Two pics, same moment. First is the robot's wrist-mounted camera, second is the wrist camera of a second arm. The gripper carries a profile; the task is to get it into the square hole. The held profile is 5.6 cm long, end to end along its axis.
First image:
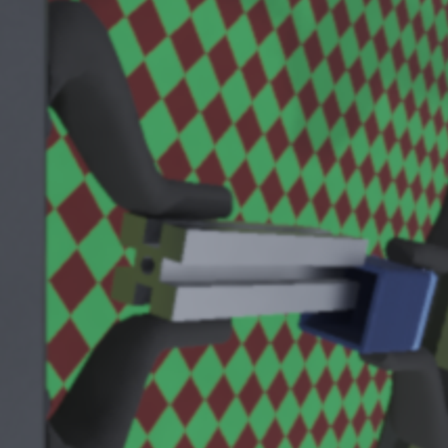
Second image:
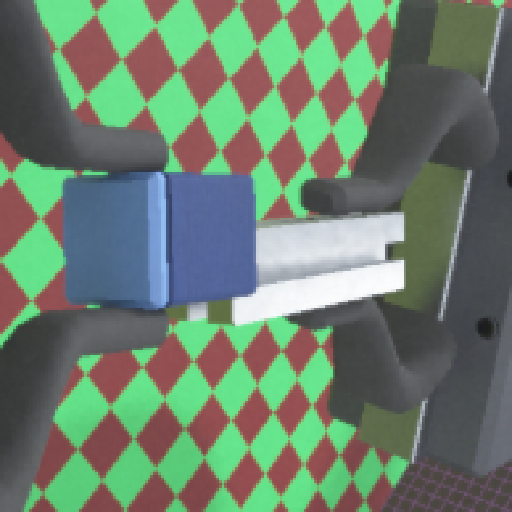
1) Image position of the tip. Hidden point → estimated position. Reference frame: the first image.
[332, 266]
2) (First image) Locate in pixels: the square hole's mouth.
[338, 300]
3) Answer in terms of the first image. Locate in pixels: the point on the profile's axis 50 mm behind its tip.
[172, 265]
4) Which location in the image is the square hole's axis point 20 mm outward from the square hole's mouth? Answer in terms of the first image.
[283, 298]
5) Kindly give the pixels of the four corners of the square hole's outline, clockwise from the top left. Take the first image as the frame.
[318, 255], [378, 273], [360, 346], [301, 324]
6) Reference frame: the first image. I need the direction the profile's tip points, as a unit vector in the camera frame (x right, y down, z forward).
[0.62, -0.01, 0.79]
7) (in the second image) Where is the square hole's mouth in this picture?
[209, 235]
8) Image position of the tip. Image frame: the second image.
[196, 276]
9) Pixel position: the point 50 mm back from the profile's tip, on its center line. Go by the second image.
[355, 251]
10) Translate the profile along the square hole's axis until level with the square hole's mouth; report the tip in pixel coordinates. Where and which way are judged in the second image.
[194, 277]
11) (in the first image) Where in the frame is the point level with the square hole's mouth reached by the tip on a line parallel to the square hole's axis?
[334, 266]
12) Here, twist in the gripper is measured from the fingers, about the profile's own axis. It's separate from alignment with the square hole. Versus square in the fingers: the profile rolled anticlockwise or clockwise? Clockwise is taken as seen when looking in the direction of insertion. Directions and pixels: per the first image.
Clockwise
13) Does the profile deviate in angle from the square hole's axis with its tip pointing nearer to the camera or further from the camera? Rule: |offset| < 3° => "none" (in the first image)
none
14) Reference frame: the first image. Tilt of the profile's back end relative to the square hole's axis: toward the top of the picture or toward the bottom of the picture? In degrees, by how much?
Down, 3°
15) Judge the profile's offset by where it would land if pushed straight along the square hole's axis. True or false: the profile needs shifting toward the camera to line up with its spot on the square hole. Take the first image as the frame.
True
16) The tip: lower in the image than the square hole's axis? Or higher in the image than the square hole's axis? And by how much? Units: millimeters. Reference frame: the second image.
Lower, 6 mm
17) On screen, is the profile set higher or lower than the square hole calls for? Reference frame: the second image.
lower
